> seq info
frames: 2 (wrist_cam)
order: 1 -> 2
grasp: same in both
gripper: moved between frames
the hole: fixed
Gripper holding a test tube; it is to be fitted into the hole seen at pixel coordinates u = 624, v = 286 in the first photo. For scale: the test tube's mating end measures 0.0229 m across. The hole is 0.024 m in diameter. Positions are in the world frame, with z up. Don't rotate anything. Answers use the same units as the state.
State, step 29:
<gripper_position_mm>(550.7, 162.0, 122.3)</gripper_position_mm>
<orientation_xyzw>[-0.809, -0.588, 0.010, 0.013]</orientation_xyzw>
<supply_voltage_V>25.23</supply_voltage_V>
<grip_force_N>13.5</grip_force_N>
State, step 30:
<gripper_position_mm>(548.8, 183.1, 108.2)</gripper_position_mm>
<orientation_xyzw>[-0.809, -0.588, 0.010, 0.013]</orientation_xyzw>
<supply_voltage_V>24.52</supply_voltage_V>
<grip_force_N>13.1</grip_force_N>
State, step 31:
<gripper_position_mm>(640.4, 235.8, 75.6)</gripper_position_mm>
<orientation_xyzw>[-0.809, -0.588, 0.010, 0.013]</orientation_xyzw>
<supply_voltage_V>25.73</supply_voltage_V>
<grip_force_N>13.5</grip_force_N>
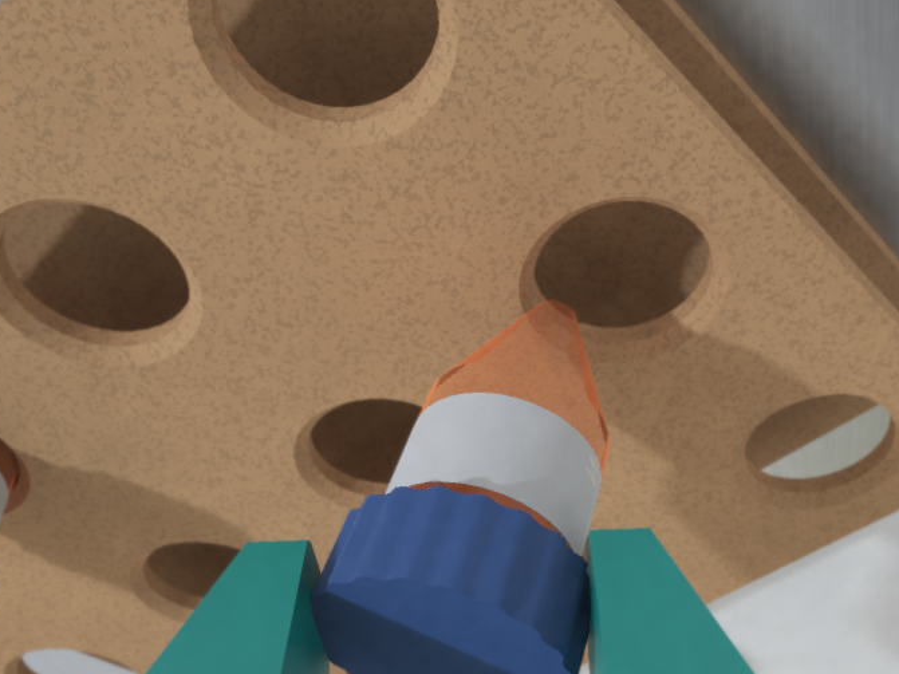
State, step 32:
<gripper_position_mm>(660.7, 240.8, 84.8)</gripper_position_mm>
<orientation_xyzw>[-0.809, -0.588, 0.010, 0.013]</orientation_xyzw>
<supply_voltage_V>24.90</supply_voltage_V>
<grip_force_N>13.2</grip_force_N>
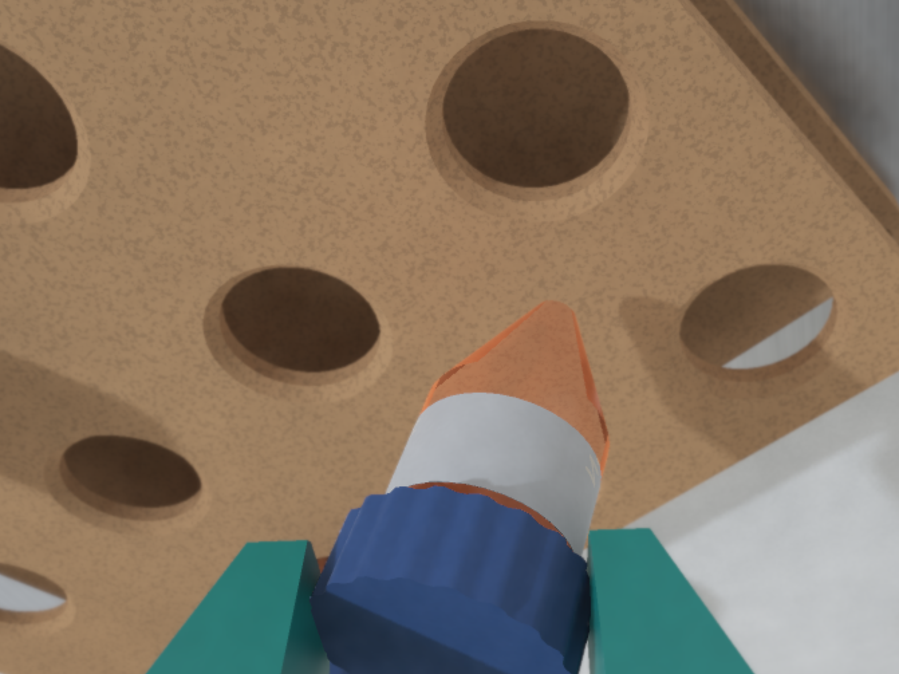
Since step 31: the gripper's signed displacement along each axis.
(20.3, 5.0, 9.2)
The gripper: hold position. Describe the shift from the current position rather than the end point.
(0.0, 0.0, 0.0)
